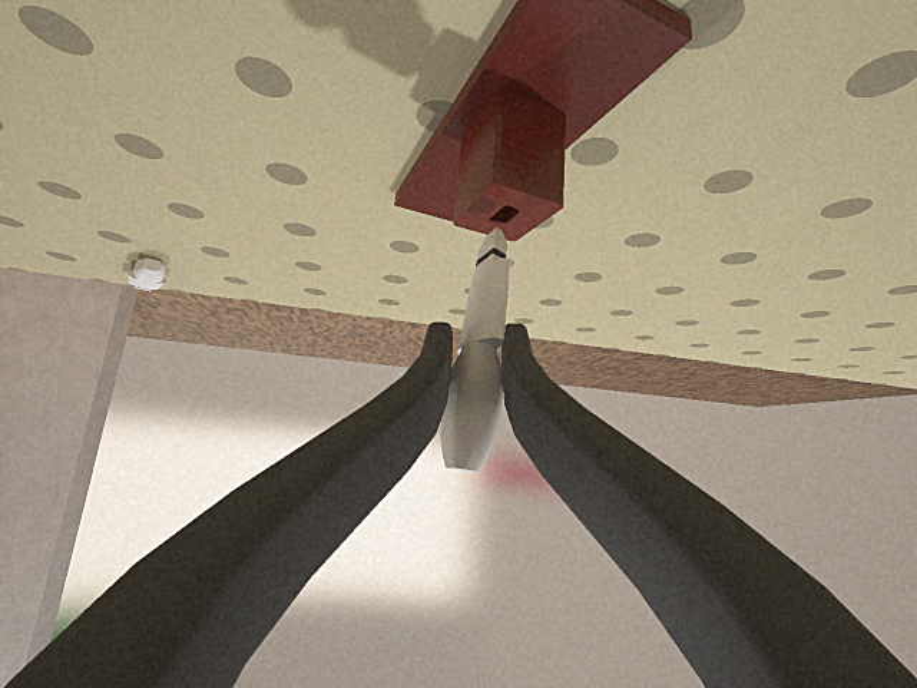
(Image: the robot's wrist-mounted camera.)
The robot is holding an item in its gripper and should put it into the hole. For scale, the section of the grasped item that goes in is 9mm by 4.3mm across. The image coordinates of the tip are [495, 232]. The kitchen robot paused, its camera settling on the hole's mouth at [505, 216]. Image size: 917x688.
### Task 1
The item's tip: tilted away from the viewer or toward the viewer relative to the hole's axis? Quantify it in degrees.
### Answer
6° away
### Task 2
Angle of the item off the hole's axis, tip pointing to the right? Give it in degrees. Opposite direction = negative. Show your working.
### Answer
Tip at [495, 232]
50 mm back along its center line: [466, 439]
If it were straight, that would be at [481, 442]
The difference has a component of 14.9 px to the left
At about 4.66 px/mm, that's 14.9 / 4.66 = 3.2 mm
Its back end leans asin(3.2 / 50) = 4° that way, so its tip points to the right
Answer: 4
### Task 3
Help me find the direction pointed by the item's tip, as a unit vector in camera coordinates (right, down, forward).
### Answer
[0.14, -0.94, 0.32]
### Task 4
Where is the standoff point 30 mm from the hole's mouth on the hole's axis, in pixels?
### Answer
[498, 333]
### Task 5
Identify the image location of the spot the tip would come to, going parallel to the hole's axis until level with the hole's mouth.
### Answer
[496, 214]
